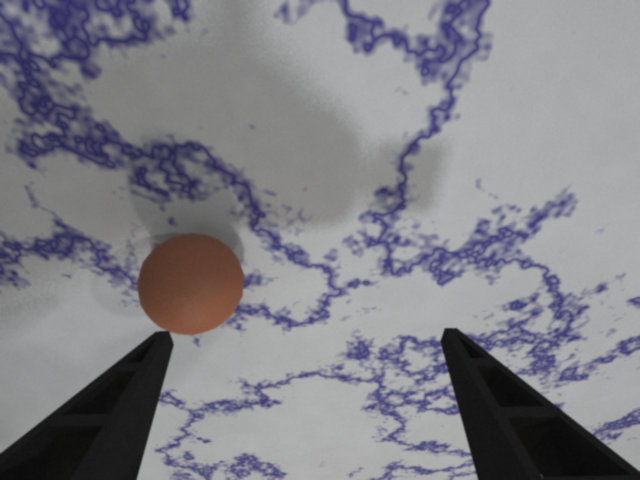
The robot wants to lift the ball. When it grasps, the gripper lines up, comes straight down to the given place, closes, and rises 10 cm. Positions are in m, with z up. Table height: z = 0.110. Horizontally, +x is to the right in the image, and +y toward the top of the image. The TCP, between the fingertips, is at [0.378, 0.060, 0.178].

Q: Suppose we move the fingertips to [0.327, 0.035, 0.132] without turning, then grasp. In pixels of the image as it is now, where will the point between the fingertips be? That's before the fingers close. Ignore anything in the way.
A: [193, 291]

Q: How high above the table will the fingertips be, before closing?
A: 0.022 m

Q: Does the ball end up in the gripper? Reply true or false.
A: true

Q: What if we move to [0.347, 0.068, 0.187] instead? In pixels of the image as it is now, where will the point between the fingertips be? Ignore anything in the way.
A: [187, 346]

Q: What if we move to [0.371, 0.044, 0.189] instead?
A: [284, 405]

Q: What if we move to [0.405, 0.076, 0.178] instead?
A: [410, 293]

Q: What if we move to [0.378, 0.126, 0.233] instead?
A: [286, 374]

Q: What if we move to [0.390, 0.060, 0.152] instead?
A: [342, 277]

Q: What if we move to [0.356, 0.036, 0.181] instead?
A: [241, 396]

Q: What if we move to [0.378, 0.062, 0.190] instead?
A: [308, 367]

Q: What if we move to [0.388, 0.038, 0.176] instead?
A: [339, 374]
